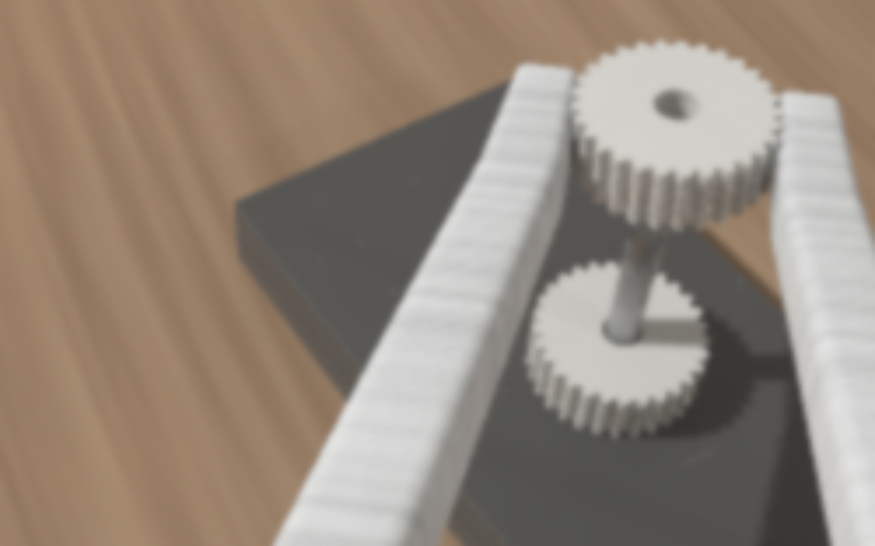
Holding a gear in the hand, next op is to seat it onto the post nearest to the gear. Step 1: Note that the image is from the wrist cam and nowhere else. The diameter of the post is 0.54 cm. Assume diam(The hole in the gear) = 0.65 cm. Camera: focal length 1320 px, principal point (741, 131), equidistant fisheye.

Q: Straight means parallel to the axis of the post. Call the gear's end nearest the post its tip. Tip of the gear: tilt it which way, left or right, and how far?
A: 6.4° to the left

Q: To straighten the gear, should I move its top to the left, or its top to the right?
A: Top to the right

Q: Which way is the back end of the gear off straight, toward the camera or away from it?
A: Away from the camera, by 2.6°.
